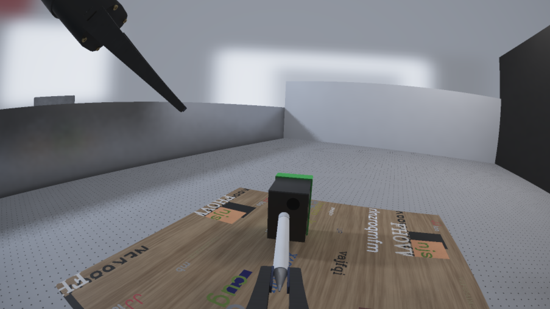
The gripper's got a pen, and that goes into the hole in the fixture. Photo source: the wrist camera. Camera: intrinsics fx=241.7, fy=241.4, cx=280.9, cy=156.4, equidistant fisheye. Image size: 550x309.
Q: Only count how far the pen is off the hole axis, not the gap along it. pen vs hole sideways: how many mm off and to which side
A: 4.2 mm, left
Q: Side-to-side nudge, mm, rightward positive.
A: 4.2 mm
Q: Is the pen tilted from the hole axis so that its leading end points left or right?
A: Left
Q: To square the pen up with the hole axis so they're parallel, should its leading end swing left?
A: No
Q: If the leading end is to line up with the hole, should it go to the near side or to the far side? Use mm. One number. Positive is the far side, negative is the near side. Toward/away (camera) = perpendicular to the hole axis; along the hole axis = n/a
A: 0.5
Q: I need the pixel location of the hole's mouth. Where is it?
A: x=293, y=204
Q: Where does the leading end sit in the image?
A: x=284, y=216
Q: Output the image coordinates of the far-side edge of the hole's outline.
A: x=291, y=209
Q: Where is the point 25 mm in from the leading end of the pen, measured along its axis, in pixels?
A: x=283, y=230
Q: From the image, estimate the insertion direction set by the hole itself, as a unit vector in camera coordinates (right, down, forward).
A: [0.16, -0.18, 0.97]
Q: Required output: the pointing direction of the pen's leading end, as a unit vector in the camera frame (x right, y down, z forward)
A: [0.04, -0.19, 0.98]
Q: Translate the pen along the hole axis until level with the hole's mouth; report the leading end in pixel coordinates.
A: x=289, y=202
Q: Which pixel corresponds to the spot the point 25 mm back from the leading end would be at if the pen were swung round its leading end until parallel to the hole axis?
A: x=279, y=230
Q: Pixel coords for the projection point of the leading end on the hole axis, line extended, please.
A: x=288, y=218
